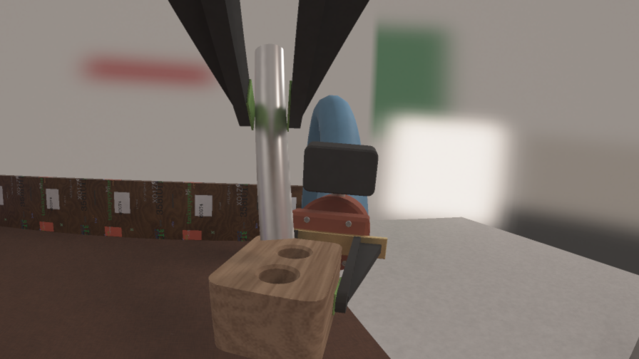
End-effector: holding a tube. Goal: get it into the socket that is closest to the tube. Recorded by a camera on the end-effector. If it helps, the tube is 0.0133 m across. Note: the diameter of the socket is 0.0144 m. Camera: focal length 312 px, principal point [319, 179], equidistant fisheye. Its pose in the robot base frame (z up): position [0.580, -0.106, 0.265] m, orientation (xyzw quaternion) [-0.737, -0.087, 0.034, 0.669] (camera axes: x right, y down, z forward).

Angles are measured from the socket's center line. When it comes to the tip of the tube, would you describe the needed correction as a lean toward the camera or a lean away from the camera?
Away

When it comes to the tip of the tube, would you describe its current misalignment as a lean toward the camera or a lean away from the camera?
Toward
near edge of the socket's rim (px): [277, 282]
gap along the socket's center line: 11 mm

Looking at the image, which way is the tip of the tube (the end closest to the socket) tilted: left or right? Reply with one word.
right

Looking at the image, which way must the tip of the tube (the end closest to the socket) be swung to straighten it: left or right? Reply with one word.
left
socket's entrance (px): [277, 273]

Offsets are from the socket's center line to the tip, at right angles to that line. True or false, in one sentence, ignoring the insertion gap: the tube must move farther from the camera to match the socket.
False, it must not move farther from the camera.

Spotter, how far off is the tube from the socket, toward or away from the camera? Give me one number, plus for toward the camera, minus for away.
-8 mm
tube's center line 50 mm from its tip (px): [270, 117]
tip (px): [277, 239]
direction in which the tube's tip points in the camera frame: [0.08, 0.98, -0.18]
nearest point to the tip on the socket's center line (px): [278, 246]

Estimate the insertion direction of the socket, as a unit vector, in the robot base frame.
[0.00, 0.05, -1.00]

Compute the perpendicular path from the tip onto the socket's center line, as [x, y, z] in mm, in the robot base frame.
[2.6, -7.5, -0.3]
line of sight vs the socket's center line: 64 degrees
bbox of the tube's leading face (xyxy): [260, 238, 294, 240]
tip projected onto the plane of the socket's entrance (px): [277, 264]
